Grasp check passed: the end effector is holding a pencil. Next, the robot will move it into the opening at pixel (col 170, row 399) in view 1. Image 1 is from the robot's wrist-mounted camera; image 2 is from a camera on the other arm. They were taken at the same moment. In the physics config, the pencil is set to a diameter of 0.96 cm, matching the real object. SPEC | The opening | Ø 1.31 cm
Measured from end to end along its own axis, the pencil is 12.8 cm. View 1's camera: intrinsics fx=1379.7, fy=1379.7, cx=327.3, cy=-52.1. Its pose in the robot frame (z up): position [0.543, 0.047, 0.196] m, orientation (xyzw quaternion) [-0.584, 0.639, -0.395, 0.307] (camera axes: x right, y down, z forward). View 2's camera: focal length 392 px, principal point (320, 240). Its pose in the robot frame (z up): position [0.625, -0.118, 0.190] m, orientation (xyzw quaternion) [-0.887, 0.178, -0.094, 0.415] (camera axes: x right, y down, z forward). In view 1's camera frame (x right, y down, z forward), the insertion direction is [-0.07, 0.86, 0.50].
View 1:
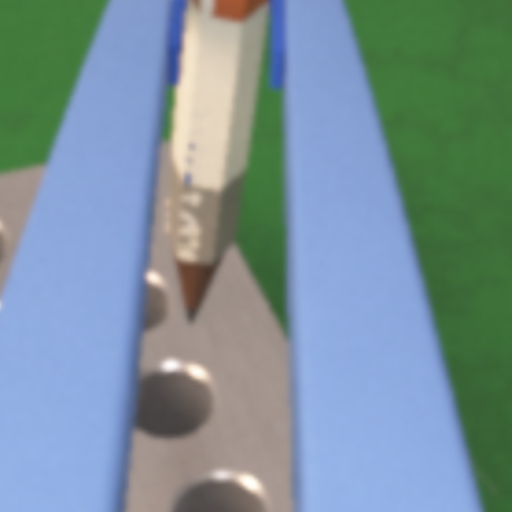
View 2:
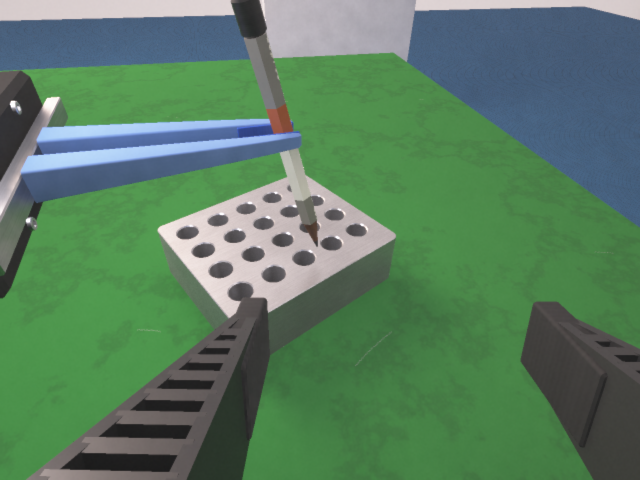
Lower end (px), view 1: (190, 320)
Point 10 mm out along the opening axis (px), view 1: (171, 351)
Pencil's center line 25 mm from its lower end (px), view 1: (201, 223)
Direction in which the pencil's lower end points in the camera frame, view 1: [-0.13, 0.72, 0.68]
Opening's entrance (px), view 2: (304, 257)
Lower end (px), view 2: (317, 246)
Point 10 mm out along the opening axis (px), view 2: (304, 244)
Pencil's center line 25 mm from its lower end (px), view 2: (307, 214)
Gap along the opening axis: 9 mm
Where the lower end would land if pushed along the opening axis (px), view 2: (317, 257)
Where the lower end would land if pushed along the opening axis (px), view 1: (189, 363)
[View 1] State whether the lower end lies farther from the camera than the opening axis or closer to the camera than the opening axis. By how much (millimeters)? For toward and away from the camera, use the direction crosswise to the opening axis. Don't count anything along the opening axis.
7 mm farther
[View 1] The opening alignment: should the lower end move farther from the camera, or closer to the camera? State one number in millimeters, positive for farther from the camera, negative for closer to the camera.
-7
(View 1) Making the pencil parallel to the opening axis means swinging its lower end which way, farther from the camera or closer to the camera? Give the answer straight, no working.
Closer
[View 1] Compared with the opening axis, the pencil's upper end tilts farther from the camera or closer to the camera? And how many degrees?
14 deg closer
